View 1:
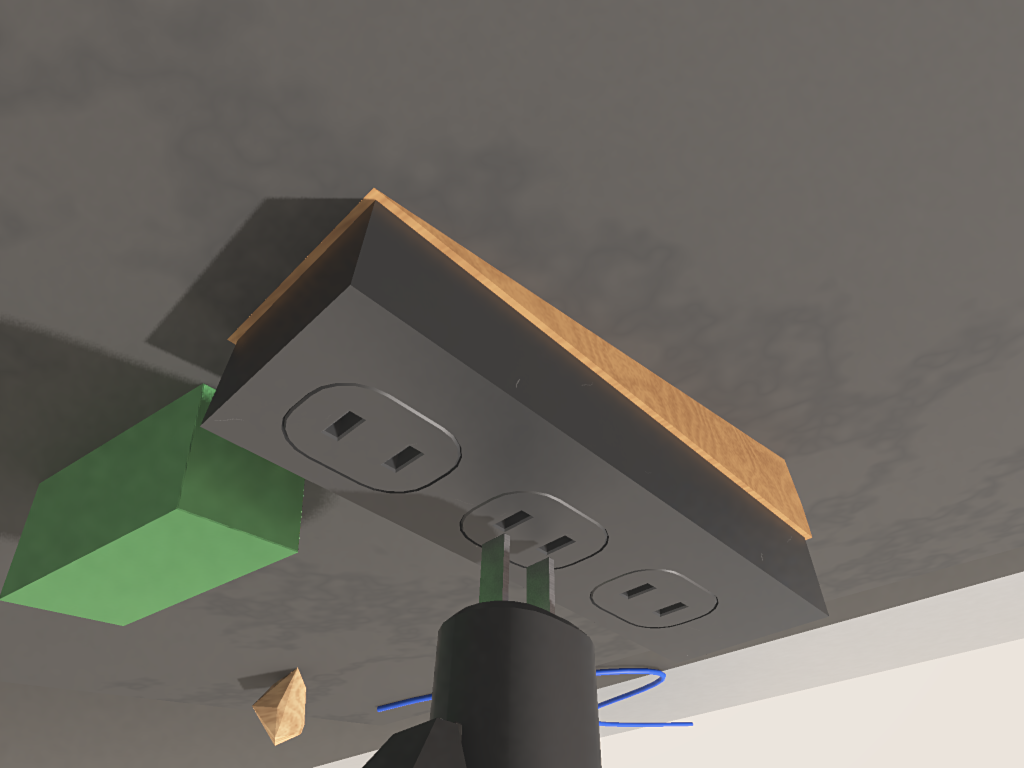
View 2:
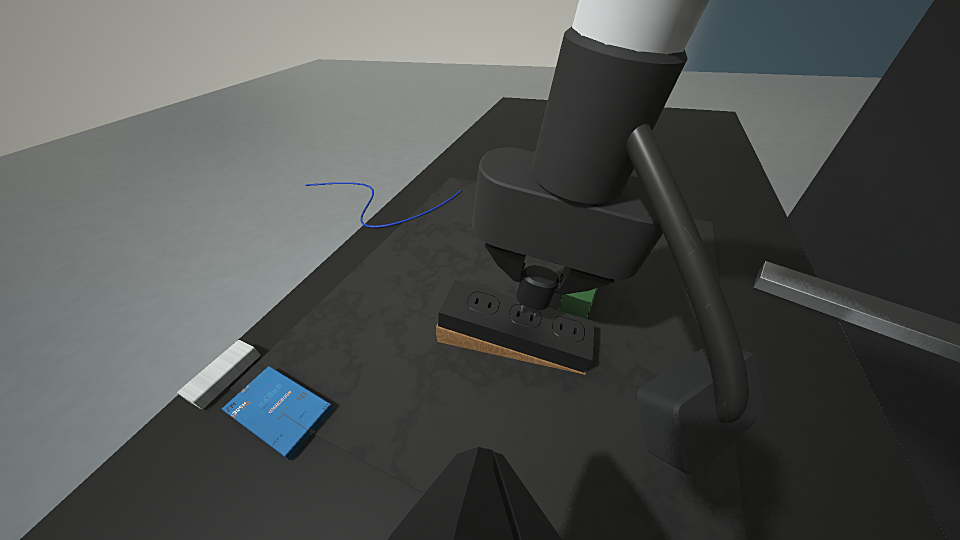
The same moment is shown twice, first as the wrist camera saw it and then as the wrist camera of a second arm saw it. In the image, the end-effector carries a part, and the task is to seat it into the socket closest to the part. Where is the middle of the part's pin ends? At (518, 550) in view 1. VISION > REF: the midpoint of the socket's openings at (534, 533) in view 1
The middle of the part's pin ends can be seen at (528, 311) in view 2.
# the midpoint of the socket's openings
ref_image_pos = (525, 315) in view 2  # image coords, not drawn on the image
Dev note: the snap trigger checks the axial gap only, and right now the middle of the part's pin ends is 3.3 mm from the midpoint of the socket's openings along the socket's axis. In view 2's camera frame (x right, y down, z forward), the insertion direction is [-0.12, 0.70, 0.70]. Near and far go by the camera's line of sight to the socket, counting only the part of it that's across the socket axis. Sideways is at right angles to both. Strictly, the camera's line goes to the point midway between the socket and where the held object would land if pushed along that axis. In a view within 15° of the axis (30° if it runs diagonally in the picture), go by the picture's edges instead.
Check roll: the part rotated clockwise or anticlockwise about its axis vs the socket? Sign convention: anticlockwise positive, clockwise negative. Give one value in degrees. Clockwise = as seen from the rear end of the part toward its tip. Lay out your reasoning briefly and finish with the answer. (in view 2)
Across its tip, its midline runs from (520, 309) to (535, 313)
Matched to the socket, that would run from (520, 309) to (535, 313)
So it's rolled about 0°
Answer: 0

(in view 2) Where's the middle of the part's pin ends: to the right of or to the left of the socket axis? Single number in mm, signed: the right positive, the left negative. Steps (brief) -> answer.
Tip at (528, 311), socket at (525, 315)
Gap along the axis ≈ 3.3 mm
Pushed straight in, it lands at (527, 313)
Its miss has a component of 1.4 px to the right
Scale that way ≈ 1.09 px/mm
Offset = 1.4 / 1.09 = 1.3 mm
Answer: 1.3

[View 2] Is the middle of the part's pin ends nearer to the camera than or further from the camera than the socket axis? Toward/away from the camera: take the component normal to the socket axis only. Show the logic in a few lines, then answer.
View 2: tip at (528, 311), socket at (525, 315)
View 1: tip at (518, 550), socket at (534, 533)
Let g be the gap along the axis, d the offset away from view 2's camera, and s the offset to the right in view 2
s ≈ 1.3 mm
In view 2 it looks 4.5 mm out along the axis: 0.64 g + 0.77 d = 4.5
In view 1 it looks -3.3 mm across the axis (right is positive): -0.78 d - 0.63 s = -3.3
Solving: g = 3.2 mm, d = 3.2 mm
Answer: further

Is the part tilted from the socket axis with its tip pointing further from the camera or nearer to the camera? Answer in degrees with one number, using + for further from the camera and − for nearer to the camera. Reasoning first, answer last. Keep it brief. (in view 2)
Tip at (528, 311)
30 mm back along its center line: (536, 290)
If it were straight, that would be at (536, 290)
The difference has a component of 0.0 px further from the camera
At about 0.83 px/mm, that's 0.0 / 0.83 = 0.0 mm
Its rear end leans asin(0.0 / 30) = 0° that way
Answer: 0

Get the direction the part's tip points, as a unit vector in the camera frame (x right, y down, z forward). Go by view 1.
[0.02, -0.73, 0.69]

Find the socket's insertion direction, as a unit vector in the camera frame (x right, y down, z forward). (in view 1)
[0.02, -0.73, 0.69]

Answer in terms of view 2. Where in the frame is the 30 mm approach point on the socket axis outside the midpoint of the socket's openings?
(532, 294)

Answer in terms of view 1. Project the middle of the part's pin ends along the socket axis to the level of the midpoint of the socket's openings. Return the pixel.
(518, 536)

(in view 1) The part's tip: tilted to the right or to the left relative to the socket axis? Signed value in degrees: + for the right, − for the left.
0

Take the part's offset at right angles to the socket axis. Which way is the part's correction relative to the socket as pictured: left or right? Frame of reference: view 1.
Right
